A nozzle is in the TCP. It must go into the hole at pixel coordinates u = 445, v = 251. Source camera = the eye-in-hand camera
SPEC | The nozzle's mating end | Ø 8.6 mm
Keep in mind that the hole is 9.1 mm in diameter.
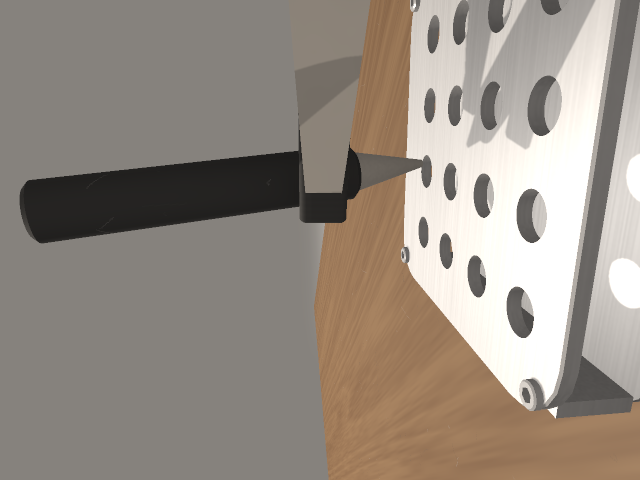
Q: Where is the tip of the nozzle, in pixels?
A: (420, 163)

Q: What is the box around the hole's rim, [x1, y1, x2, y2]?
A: [439, 233, 452, 268]

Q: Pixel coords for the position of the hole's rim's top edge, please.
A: (445, 233)

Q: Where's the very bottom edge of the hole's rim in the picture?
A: (446, 268)

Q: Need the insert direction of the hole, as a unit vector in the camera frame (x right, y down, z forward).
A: [1.00, -0.04, 0.08]

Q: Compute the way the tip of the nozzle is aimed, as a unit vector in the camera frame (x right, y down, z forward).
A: [0.95, -0.15, 0.26]

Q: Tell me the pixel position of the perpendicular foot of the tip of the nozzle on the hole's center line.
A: (408, 252)

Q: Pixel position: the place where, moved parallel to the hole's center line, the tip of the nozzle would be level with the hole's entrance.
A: (462, 162)

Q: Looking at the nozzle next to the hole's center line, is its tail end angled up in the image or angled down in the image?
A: down

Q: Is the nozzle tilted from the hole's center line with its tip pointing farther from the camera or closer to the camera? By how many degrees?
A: farther, 11°

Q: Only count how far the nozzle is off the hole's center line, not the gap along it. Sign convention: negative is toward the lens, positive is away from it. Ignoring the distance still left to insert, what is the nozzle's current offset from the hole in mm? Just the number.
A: -12

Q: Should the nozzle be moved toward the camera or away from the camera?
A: away from the camera
